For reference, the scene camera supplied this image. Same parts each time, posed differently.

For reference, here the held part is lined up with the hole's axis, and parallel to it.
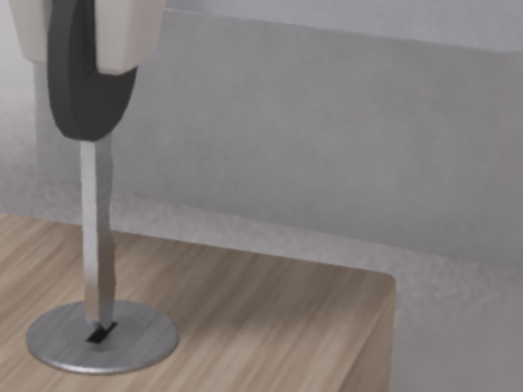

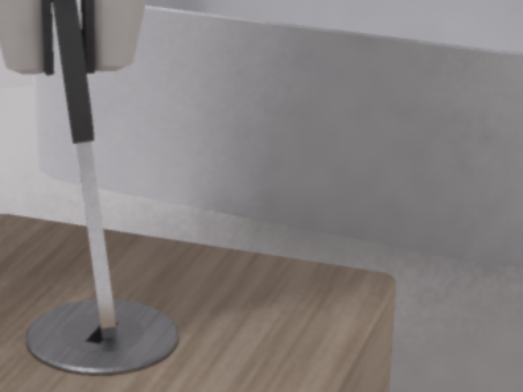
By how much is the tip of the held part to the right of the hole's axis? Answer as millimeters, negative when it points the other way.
1.2
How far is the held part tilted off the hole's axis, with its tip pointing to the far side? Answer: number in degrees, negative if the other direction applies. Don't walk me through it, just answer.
-5
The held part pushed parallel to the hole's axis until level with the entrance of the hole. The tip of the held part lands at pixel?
(109, 337)
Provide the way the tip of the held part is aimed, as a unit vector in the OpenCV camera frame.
[0.13, 0.95, 0.30]

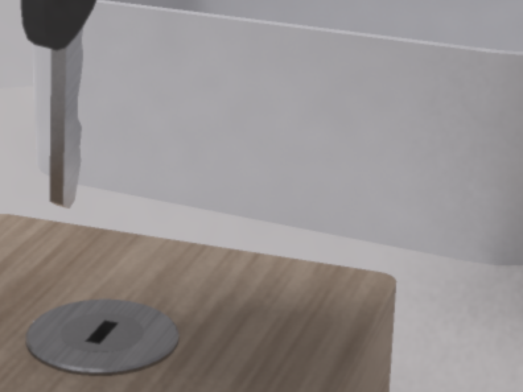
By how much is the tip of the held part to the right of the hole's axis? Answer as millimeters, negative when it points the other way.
-5.4
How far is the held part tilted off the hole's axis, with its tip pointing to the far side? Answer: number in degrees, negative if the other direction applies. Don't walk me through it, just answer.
19
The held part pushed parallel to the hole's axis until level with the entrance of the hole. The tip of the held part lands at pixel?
(69, 323)
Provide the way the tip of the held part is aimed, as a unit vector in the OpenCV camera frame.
[-0.03, 0.75, 0.66]

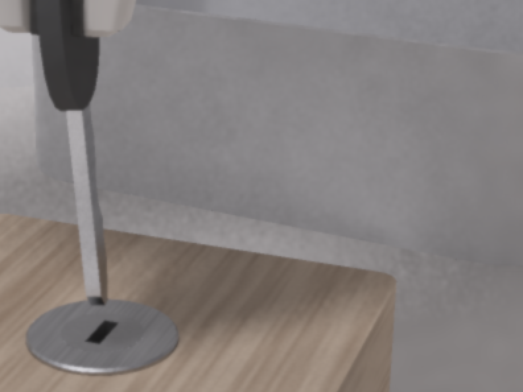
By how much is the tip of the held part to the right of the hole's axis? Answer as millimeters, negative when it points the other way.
-0.3
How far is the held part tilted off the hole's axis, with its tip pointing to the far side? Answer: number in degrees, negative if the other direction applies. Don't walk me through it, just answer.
-2
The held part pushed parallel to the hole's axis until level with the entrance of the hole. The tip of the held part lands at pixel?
(100, 339)
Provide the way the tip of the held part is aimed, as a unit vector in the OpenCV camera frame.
[0.09, 0.93, 0.36]
